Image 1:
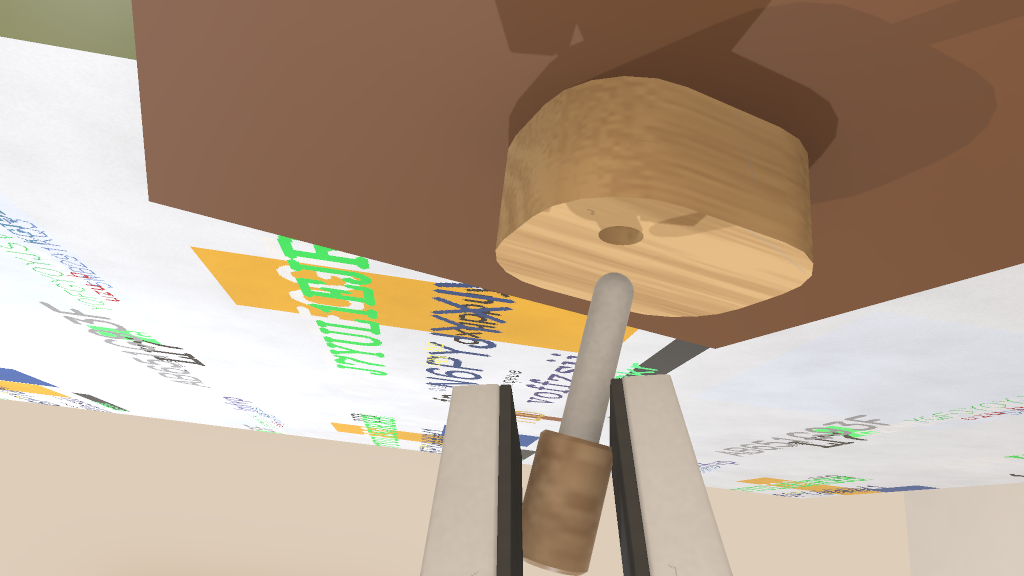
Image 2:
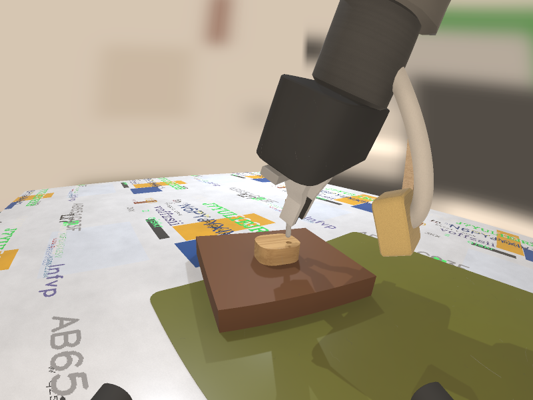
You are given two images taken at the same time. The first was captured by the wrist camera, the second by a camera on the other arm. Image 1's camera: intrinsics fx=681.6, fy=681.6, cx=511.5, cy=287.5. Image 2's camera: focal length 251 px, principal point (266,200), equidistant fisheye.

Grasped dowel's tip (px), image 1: (618,273)
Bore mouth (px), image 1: (620,235)
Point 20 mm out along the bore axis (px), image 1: (611,400)
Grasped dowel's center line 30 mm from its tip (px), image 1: (557,527)
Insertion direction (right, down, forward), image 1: [0.11, -0.93, 0.34]
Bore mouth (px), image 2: (288,242)
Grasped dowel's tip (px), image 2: (288,237)
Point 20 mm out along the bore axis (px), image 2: (290,221)
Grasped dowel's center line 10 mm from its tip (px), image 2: (288,226)
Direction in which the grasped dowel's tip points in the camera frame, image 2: [-0.05, 1.00, 0.02]
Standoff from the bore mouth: 4.4 mm
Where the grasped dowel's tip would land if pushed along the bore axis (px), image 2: (287,242)
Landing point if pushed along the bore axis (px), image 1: (620,240)
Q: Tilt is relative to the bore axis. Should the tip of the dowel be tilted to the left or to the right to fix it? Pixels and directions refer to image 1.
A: The tip should be tilted to the left.
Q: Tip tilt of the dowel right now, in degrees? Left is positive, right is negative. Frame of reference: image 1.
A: -10°
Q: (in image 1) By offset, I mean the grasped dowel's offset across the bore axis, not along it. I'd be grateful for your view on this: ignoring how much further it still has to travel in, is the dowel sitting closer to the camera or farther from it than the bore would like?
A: farther
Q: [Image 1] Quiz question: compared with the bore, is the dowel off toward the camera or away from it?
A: Away from it
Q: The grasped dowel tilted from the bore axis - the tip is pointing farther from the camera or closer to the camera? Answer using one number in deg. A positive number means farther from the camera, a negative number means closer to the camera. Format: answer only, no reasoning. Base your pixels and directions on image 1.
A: -8
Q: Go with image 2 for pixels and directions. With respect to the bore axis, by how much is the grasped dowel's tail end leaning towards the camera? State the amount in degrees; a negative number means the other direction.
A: -12
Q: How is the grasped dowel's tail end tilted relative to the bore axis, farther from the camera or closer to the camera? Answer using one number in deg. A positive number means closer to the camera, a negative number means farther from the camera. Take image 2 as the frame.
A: -12
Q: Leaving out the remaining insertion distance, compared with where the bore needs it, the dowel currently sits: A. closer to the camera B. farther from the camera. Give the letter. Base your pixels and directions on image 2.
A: B
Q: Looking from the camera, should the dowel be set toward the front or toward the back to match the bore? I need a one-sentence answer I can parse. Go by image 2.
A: It should be set toward the front.
